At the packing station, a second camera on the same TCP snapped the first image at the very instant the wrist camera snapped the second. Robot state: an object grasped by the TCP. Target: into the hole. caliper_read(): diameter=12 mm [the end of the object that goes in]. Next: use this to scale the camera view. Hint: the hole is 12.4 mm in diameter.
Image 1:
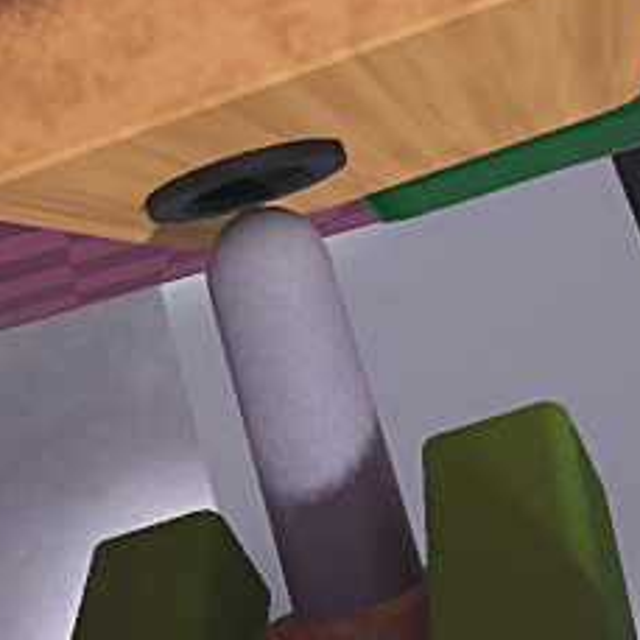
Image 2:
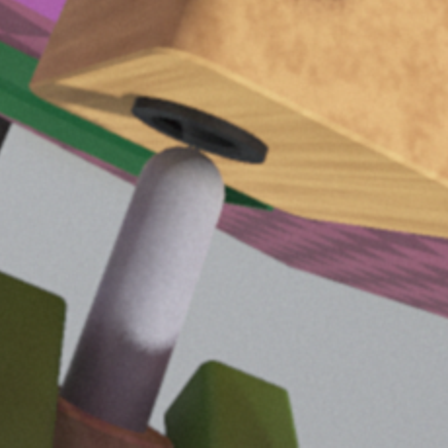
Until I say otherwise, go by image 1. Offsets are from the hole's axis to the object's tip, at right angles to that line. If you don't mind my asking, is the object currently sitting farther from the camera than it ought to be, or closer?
closer

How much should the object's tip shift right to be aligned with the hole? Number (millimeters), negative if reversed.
0.4

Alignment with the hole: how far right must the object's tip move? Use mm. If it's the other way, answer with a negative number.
0.4

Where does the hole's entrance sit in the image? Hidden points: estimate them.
[249, 190]

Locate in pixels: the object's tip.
[251, 210]

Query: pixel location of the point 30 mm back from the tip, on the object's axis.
[342, 534]

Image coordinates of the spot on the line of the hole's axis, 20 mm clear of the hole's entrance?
[308, 396]

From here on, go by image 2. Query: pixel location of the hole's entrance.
[196, 136]

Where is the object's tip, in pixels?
[195, 150]

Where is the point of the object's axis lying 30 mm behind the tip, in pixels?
[117, 368]

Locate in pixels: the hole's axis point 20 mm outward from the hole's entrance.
[147, 275]

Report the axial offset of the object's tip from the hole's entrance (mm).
2.1 mm

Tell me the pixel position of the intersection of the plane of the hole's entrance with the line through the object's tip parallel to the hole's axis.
[200, 136]

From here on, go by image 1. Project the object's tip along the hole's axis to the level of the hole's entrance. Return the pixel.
[245, 189]

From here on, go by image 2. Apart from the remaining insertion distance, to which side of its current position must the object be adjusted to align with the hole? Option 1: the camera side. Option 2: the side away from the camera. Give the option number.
2
